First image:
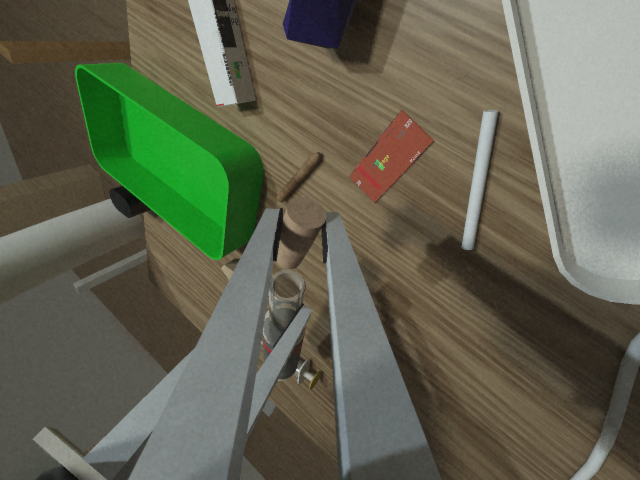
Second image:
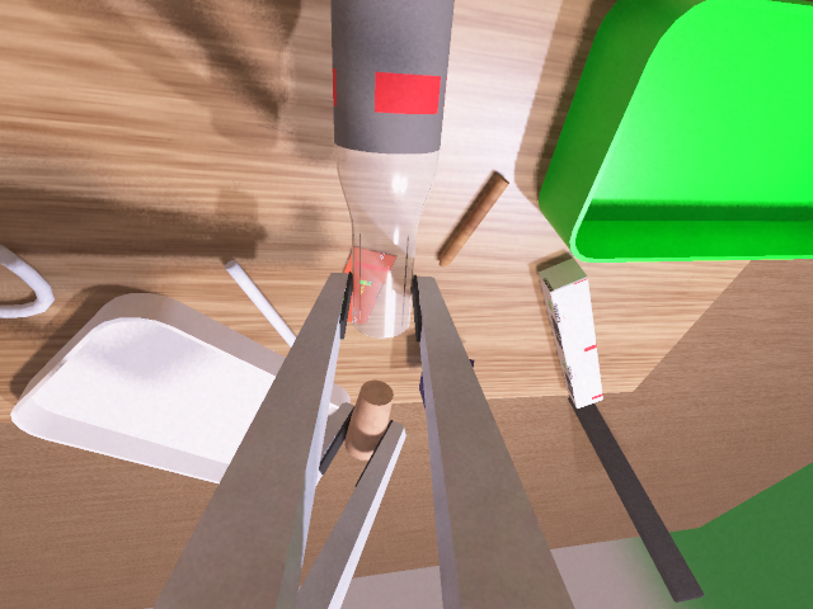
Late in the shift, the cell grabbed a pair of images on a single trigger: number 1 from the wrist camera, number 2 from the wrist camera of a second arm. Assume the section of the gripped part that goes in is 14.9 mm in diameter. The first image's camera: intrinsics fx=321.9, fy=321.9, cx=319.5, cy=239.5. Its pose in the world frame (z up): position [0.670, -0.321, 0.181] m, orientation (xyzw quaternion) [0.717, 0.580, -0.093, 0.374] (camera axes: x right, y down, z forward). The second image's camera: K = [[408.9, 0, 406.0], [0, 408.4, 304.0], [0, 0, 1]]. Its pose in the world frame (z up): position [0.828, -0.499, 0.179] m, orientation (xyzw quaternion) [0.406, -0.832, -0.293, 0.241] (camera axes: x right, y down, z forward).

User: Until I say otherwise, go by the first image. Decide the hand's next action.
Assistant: Swing the gripped part's back end 11 degrees left, pivoting on its leading end. Shift the gripped part 0.7 mm right and 2.4 mm farther from the camera. Then guide it straight in.
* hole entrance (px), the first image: (287, 285)
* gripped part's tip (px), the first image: (288, 257)
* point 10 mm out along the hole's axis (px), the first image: (288, 275)
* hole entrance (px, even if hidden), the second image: (381, 322)
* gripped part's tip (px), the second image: (377, 392)
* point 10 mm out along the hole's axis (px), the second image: (380, 345)
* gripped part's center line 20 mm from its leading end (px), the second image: (368, 425)
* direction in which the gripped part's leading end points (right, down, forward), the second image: [0.22, -0.80, -0.56]
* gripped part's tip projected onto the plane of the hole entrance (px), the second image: (379, 326)
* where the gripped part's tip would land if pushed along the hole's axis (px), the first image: (285, 289)
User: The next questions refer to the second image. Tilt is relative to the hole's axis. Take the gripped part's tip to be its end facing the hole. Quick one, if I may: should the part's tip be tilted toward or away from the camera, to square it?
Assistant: Away
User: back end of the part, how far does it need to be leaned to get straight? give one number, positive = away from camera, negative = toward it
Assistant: -5°
